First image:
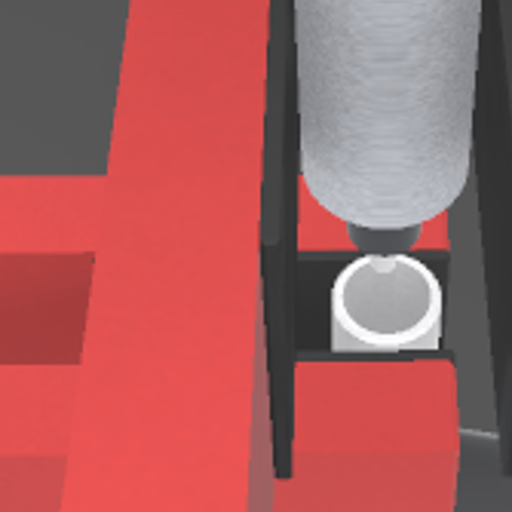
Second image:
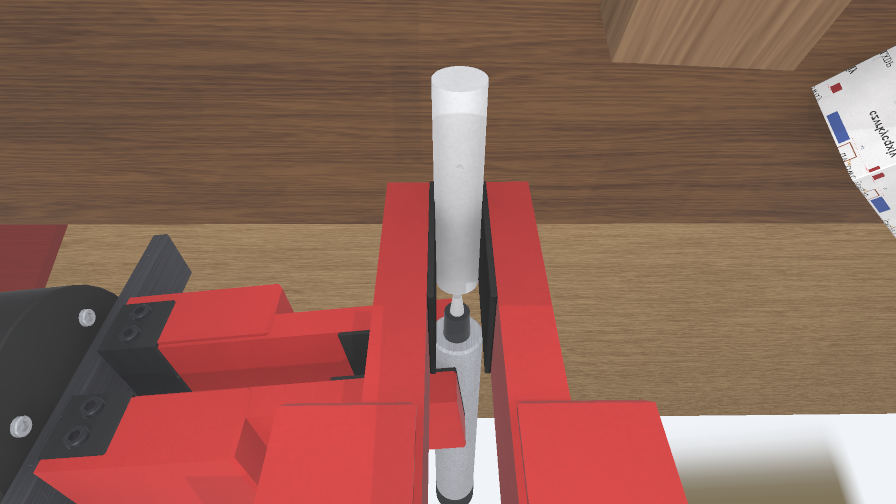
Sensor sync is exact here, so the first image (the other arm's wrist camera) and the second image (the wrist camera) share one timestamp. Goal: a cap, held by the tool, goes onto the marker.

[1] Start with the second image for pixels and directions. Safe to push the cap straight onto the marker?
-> Yes. It's lined up and straight, so push it straight on.
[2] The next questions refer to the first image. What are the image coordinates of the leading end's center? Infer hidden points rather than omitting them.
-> (386, 296)
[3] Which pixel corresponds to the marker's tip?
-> (383, 263)
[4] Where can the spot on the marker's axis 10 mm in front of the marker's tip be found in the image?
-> (382, 327)
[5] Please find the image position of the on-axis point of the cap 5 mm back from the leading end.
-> (386, 327)
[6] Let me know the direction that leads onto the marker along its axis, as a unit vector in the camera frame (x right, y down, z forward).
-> [-0.01, -0.64, -0.77]
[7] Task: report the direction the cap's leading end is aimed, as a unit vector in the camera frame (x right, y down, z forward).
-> [-0.01, -0.64, -0.77]
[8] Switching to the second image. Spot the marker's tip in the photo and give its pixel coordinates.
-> (457, 295)
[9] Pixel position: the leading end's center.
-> (457, 280)
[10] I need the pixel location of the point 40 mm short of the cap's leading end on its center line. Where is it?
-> (459, 122)
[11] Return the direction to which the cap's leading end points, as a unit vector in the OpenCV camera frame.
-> [0.00, 0.73, 0.69]
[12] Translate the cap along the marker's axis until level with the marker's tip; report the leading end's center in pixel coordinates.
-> (457, 294)
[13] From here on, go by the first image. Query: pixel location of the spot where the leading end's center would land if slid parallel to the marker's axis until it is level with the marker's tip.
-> (387, 263)
